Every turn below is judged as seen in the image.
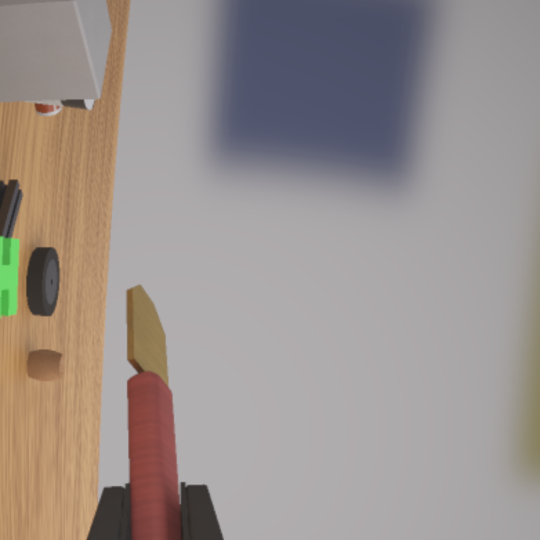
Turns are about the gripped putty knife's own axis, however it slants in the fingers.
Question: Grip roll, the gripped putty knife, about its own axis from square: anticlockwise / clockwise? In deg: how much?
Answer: Anticlockwise, 22°
